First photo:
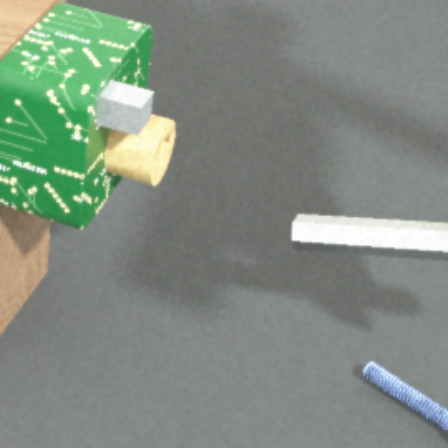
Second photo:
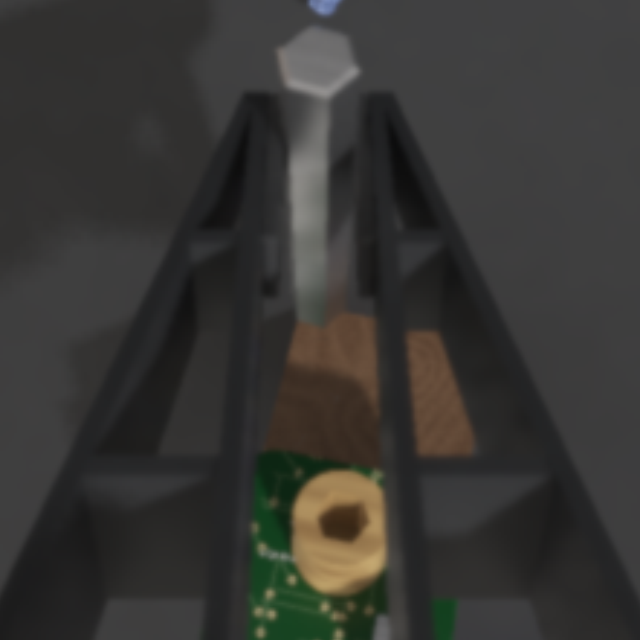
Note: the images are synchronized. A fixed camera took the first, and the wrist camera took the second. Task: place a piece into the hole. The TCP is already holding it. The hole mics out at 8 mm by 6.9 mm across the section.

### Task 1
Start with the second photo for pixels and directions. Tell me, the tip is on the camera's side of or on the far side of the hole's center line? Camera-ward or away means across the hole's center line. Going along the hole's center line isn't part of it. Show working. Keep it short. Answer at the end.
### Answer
The second photo: tip at [318, 302], hole at [342, 516]
The first photo: tip at [295, 231], hole at [163, 153]
Let g be the gap along the axis, d the offset away from the second photo's camera, and s the offset to the right in the second photo
s ≈ -5.3 mm
In the second photo it looks 25.8 mm out along the axis: 0.43 g + 0.9 d + 0.03 s = 25.8
In the first photo it looks 30.3 mm out along the axis: 0.97 g + 0.15 d - 0.17 s = 30.3
Solving: g = 27.9 mm, d = 15.5 mm
So: far side
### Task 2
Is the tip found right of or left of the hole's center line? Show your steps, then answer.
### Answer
Tip at [318, 302], hole at [342, 516]
Gap along the axis ≈ 27.7 mm
Pushed straight in, it lands at [312, 411]
Its miss has a component of 36.9 px left
Scale that way ≈ 6.94 px/mm
Offset = 36.9 / 6.94 = 5.3 mm
So: left
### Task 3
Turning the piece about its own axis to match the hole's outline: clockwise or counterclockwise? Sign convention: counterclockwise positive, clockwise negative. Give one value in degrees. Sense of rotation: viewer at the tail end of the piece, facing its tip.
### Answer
5
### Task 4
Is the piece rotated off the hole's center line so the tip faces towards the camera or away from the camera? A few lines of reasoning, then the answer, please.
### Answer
Tip at [318, 302]
50 mm back along its center line: [318, 127]
If it were straight, that would be at [332, 12]
The difference has a component of 99.7 px towards the camera
At about 7.06 px/mm, that's 99.7 / 7.06 = 14.1 mm
Its tail end leans asin(14.1 / 50) = 16° that way, so its tip points away from the camera
So: away
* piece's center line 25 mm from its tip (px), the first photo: [417, 240]
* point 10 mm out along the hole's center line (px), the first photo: [210, 166]
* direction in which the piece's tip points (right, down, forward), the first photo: [-0.90, -0.05, 0.44]
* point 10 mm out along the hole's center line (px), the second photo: [345, 482]
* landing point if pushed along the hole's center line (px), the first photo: [168, 194]
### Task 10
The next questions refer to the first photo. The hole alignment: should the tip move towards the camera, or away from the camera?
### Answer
towards
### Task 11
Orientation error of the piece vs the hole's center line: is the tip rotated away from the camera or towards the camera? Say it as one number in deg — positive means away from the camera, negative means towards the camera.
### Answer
11
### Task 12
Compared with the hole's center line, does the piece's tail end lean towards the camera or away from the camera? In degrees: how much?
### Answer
towards, 11°
